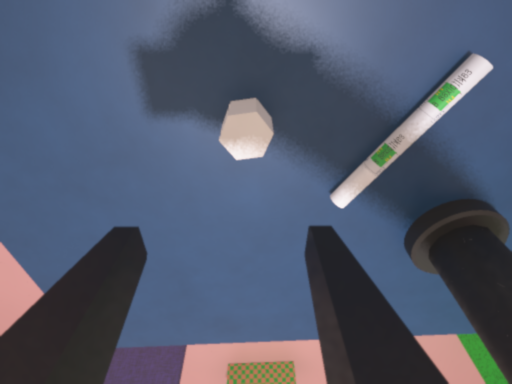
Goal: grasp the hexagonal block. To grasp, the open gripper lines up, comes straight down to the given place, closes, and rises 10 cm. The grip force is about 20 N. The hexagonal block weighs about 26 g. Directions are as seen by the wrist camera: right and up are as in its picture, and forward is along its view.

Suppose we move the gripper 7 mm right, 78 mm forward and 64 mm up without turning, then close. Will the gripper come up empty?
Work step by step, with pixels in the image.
Open fingertips: [204, 118] and [295, 118]
Their height above the table: 36 mm
Way in: clear.
Between the pads: nothing. They close 6 mm short of it.
Answer: Yes.

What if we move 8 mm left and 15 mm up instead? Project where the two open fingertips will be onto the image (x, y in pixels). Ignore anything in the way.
[120, 198] and [283, 198]

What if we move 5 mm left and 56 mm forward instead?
[176, 222] and [280, 222]
